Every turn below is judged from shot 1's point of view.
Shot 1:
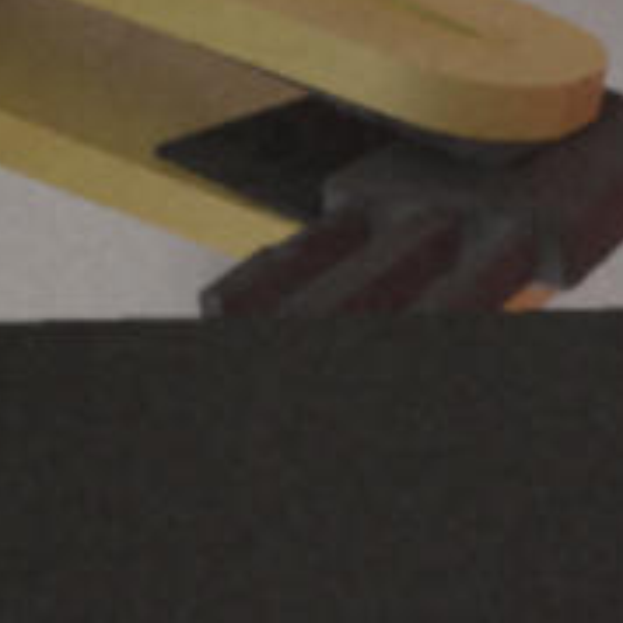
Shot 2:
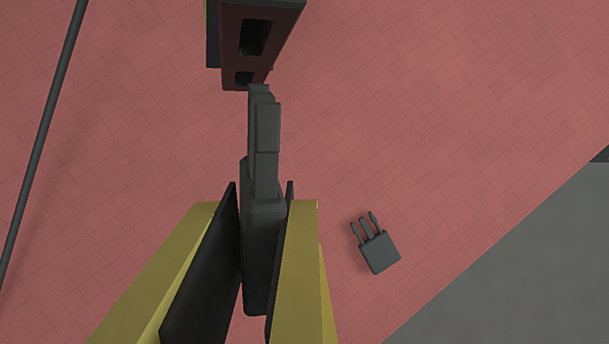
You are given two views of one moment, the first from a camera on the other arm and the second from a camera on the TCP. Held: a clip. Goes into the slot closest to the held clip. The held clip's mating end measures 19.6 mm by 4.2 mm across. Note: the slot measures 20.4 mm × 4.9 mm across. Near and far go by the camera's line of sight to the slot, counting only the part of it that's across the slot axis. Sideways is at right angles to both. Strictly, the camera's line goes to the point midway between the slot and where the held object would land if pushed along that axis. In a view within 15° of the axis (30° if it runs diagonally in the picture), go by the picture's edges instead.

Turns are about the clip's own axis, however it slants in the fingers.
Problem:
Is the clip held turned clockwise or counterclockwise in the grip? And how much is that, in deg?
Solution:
14° counterclockwise
